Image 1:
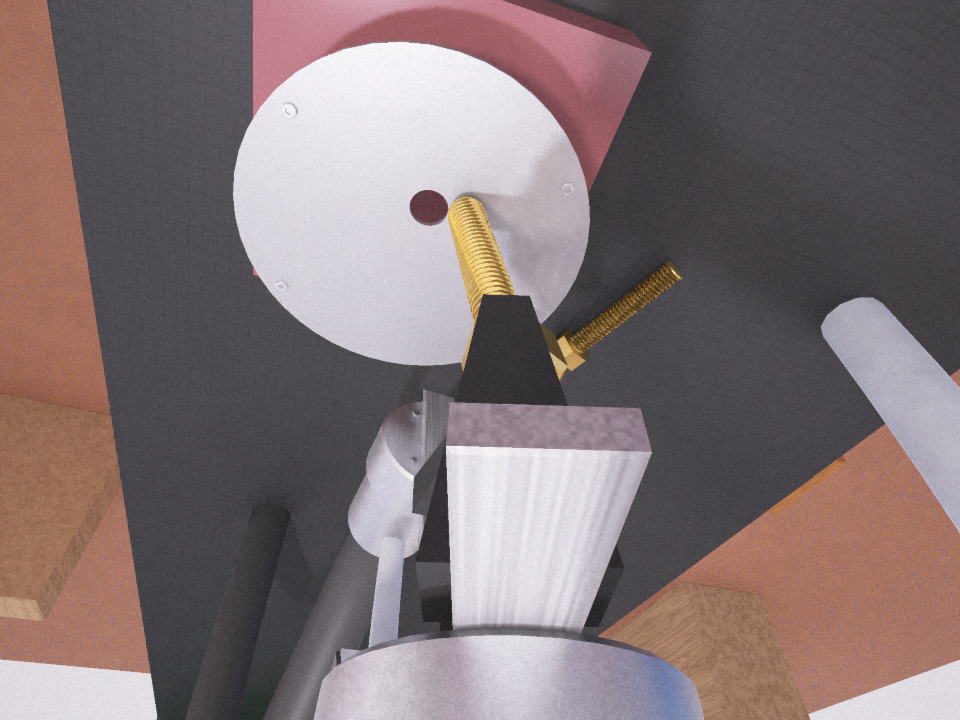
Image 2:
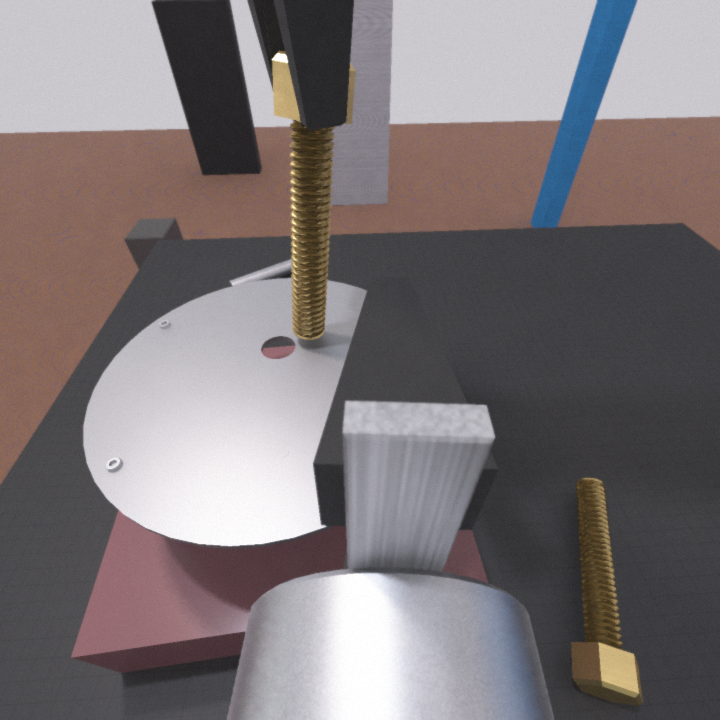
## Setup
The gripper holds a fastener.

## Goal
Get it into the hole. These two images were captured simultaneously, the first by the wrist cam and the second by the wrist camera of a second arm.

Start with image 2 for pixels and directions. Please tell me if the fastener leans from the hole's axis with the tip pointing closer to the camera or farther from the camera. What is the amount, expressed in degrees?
3 deg closer
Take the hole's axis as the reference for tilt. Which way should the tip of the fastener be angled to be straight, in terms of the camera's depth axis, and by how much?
Away from the camera, 3°
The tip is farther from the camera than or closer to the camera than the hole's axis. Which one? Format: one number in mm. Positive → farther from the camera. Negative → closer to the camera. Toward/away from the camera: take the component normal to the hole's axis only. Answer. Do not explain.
2
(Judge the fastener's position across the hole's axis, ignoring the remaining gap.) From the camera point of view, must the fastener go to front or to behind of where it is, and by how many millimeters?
To front, 2 mm
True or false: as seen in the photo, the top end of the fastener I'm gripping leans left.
False
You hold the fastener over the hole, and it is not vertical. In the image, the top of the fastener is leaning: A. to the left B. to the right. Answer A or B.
B
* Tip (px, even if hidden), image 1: (466, 214)
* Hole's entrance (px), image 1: (428, 208)
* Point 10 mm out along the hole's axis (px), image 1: (427, 219)
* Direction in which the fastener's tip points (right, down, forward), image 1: [-0.16, -0.65, 0.74]
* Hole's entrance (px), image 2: (278, 347)
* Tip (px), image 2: (308, 331)
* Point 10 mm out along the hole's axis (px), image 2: (274, 331)
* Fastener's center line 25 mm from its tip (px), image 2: (309, 285)
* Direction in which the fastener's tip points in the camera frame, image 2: [-0.12, 0.75, 0.65]
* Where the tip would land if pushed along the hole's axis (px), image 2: (309, 338)
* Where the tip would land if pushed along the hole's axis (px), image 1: (466, 208)
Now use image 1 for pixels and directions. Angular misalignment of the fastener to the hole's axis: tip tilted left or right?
Left
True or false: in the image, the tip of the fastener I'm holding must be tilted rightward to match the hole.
True
